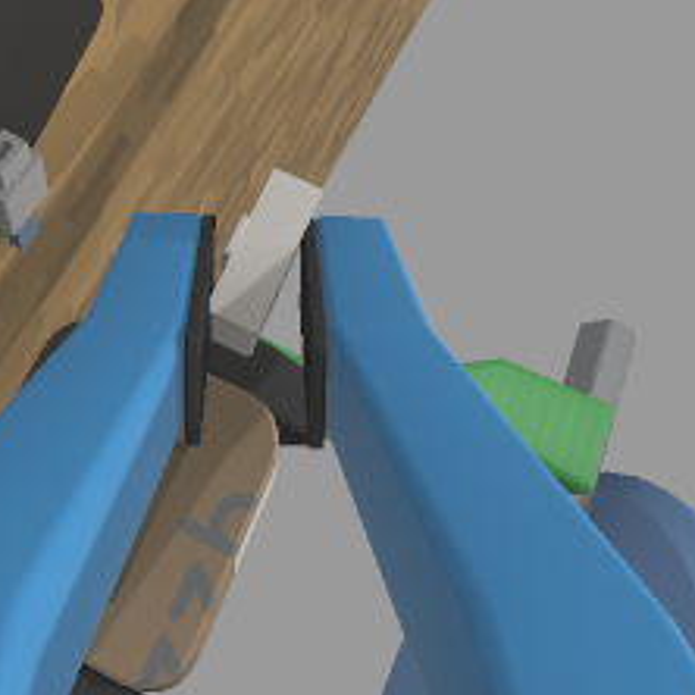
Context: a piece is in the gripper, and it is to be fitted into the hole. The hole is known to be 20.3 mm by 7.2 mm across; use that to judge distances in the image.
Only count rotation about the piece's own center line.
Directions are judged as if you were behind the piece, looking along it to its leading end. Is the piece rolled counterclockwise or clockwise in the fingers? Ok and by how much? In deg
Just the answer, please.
Clockwise, 24 deg

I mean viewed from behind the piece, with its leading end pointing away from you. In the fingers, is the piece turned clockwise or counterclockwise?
Clockwise

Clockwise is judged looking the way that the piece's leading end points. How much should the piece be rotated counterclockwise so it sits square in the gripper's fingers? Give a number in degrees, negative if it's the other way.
+24

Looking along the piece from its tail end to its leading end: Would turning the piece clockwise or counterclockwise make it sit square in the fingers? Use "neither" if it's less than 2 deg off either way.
Counterclockwise
